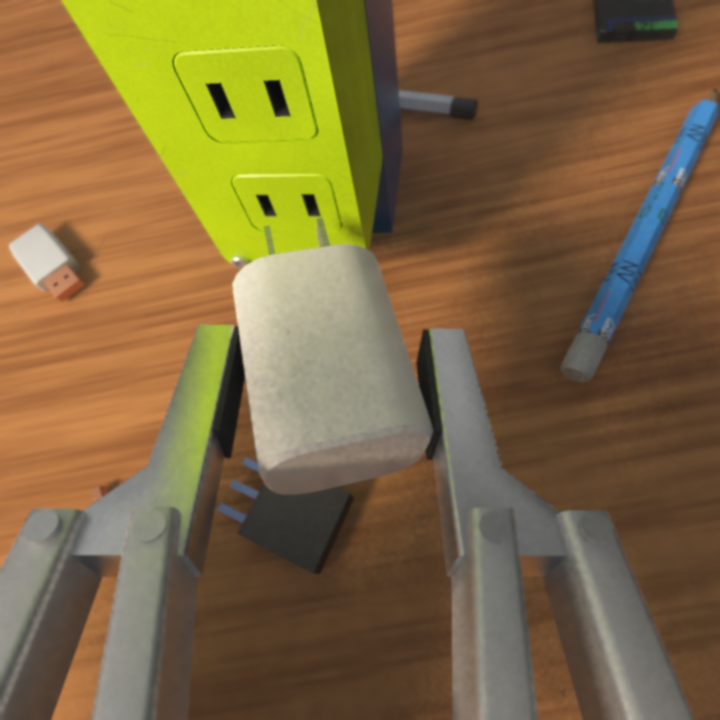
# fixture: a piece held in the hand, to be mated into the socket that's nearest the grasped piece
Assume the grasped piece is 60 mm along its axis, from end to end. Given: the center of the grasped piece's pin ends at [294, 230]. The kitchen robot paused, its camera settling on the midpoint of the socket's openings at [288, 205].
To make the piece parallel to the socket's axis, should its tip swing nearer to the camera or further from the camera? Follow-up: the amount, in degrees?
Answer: Nearer, 10°

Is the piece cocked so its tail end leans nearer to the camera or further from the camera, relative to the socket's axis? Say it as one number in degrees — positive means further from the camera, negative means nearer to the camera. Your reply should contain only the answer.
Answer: -10

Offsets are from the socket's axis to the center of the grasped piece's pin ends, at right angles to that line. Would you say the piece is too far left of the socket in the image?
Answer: No

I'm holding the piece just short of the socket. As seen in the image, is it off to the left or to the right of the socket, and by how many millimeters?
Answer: To the right, 2.7 mm

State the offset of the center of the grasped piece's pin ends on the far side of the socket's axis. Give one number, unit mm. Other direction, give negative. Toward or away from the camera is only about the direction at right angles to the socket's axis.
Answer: -8.4

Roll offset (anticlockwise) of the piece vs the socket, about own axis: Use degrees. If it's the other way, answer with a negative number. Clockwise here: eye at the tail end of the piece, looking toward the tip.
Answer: -10

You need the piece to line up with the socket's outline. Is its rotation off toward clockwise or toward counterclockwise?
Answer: It's off toward clockwise.

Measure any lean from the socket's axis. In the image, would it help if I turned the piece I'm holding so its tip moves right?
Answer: Yes

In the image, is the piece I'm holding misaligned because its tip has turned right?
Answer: No

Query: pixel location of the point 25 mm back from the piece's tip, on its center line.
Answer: [313, 313]

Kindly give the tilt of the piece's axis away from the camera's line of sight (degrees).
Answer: 46°

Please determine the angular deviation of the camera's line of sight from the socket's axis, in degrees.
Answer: 50°

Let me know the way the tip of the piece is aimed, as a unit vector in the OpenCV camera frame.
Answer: [-0.23, -0.85, 0.46]
